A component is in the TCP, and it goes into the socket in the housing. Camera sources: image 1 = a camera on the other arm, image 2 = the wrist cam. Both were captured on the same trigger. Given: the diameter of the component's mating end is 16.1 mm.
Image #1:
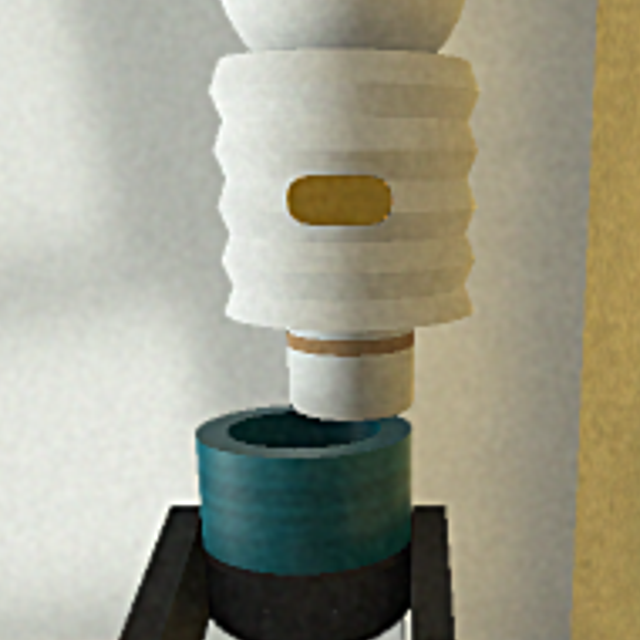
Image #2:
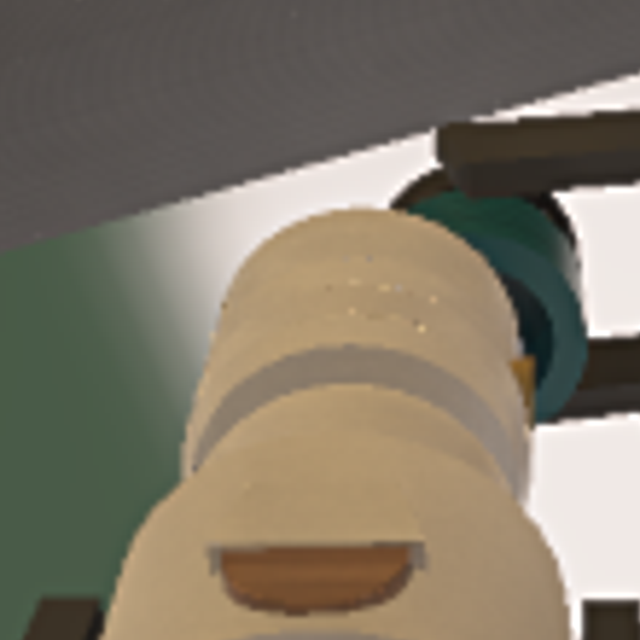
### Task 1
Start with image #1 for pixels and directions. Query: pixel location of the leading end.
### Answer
[352, 404]

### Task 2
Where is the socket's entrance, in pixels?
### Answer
[304, 428]

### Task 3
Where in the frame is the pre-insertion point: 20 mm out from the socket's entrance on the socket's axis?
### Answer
[298, 254]

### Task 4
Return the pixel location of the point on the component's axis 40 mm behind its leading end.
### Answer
[345, 63]

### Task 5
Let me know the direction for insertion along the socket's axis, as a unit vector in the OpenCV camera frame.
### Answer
[0.00, 0.94, 0.33]

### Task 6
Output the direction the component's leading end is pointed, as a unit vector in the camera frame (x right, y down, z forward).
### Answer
[0.00, 0.93, 0.37]

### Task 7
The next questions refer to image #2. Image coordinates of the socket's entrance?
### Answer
[472, 343]

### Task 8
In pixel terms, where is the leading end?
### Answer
[373, 302]

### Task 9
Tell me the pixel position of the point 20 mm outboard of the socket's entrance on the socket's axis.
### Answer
[468, 431]

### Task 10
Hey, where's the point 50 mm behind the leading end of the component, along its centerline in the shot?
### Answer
[352, 556]

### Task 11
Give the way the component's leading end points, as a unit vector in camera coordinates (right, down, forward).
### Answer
[-0.05, -0.57, 0.82]

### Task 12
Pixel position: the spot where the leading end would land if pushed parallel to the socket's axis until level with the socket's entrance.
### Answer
[373, 300]

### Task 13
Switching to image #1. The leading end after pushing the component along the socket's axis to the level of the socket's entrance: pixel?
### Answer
[352, 407]

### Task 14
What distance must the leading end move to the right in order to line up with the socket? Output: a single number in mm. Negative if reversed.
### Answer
-6.0

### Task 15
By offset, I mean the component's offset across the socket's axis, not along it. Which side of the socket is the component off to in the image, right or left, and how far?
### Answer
Right, 6.0 mm

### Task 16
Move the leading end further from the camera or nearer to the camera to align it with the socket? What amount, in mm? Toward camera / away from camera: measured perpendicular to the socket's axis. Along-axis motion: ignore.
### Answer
nearer, 10.2 mm

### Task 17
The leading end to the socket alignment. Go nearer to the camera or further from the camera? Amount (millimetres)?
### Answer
nearer, 10.2 mm

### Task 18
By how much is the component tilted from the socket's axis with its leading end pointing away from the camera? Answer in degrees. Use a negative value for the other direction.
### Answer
2

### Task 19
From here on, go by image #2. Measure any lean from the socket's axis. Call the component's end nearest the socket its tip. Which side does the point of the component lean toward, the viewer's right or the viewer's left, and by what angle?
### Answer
The viewer's left, 2°

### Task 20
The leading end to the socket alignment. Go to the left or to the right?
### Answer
right

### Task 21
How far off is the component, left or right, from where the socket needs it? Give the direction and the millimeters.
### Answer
11.3 mm left
